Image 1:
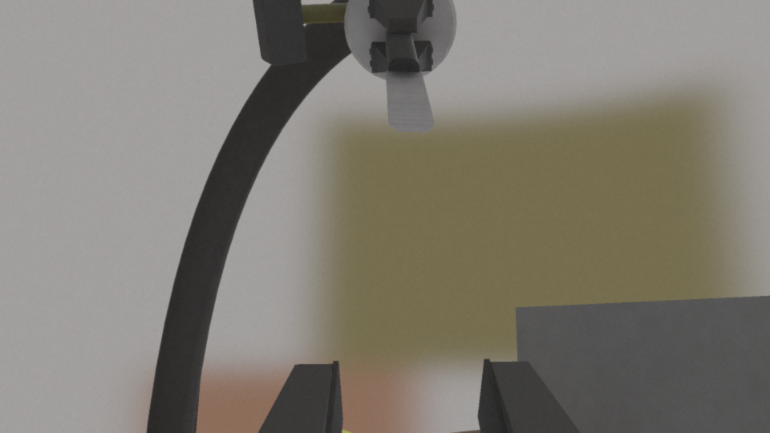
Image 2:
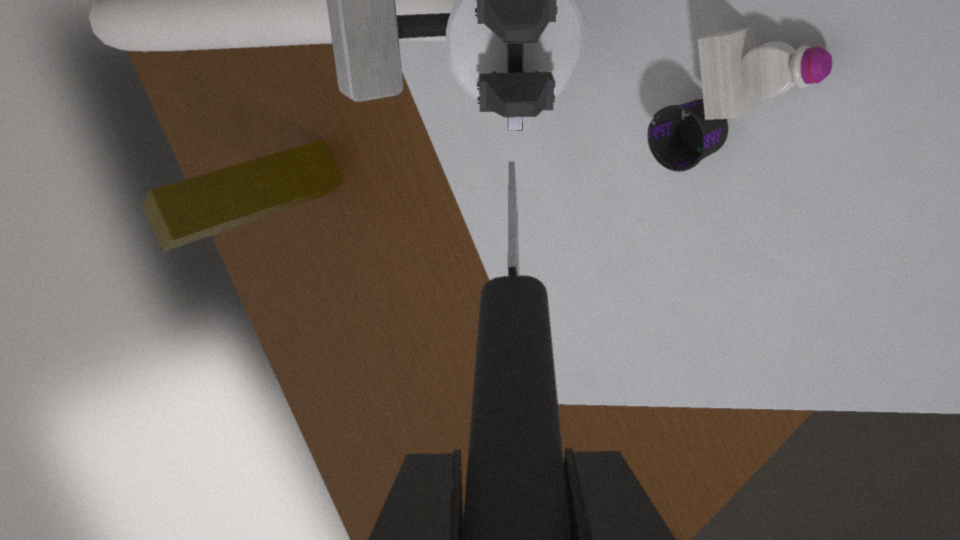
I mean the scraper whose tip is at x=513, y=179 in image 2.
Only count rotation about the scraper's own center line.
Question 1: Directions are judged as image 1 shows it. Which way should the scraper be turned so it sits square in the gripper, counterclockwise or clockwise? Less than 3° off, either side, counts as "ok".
counterclockwise
